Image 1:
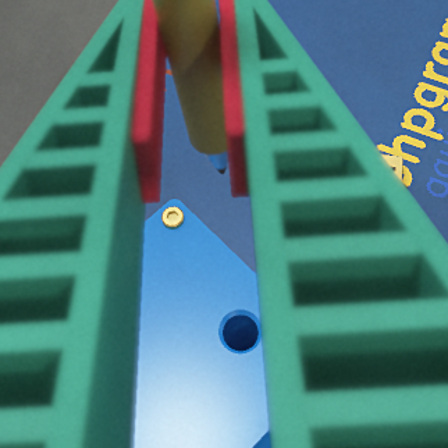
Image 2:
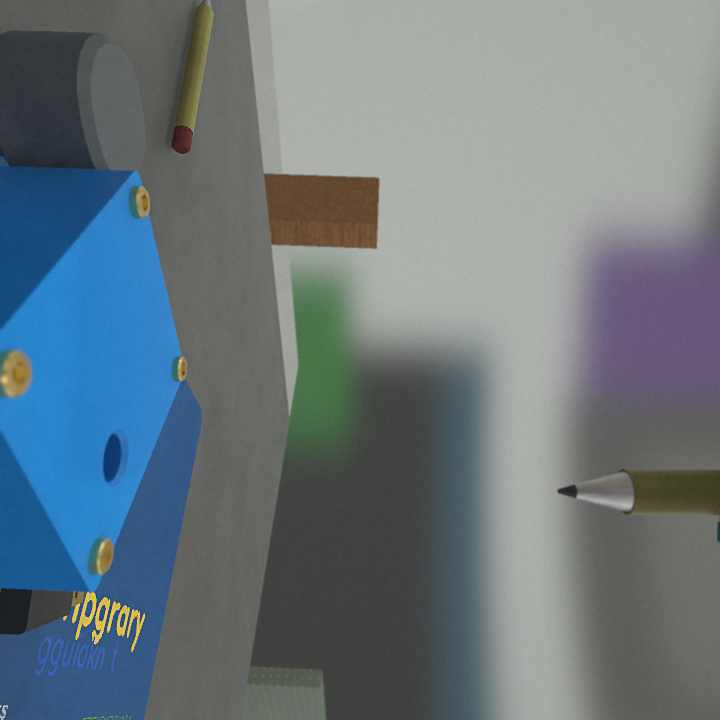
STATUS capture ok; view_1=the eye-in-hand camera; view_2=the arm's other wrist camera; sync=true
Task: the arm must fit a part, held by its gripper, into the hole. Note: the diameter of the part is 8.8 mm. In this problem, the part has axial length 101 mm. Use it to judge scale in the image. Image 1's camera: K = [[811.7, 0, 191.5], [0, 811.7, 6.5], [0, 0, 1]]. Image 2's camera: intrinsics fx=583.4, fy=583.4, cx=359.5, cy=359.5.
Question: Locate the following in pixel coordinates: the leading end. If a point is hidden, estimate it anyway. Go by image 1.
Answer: (222, 172)
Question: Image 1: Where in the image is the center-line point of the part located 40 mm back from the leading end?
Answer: (191, 34)
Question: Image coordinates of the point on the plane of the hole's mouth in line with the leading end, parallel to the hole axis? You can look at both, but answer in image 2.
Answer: (109, 471)
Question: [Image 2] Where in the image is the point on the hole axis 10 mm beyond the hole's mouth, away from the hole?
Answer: (164, 460)
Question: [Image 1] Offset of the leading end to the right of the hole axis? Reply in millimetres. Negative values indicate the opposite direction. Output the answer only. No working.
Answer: 1.9
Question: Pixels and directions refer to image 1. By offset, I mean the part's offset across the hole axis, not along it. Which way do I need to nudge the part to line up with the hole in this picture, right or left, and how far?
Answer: Left, 1.9 mm
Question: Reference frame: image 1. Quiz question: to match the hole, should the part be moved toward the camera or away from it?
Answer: Away from it
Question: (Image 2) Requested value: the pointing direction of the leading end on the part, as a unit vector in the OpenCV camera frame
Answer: [-1.00, -0.01, 0.00]
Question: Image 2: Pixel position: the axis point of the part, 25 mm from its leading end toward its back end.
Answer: (685, 491)
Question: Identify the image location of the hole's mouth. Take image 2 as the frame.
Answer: (116, 458)
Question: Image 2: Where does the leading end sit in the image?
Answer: (558, 491)
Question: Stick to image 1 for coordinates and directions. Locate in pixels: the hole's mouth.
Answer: (240, 331)
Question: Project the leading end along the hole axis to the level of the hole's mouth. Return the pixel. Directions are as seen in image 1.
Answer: (249, 341)
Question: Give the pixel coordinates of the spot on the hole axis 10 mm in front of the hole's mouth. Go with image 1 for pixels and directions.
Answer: (237, 317)
